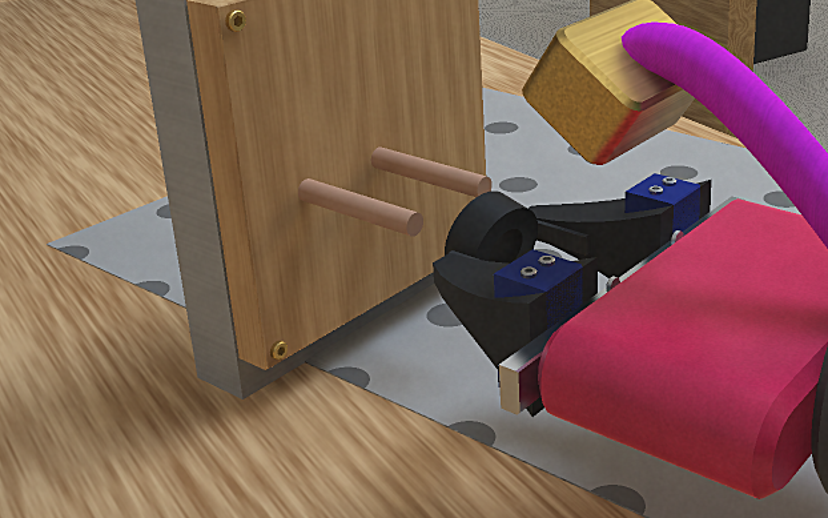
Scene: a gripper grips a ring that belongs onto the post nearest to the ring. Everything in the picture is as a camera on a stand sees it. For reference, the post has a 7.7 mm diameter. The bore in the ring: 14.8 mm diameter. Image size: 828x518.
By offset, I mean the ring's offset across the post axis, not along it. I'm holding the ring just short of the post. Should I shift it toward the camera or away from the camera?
I should shift it toward the camera.

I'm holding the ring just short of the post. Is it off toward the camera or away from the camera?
It's off away from the camera.

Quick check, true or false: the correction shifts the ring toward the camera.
True

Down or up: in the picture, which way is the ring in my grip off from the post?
up

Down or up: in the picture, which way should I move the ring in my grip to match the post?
down

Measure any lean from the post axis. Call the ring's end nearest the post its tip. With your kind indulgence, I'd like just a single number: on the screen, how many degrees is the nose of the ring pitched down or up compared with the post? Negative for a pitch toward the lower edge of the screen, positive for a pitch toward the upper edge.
+13°

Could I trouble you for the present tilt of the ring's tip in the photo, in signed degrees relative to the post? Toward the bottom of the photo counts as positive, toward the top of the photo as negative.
-13°
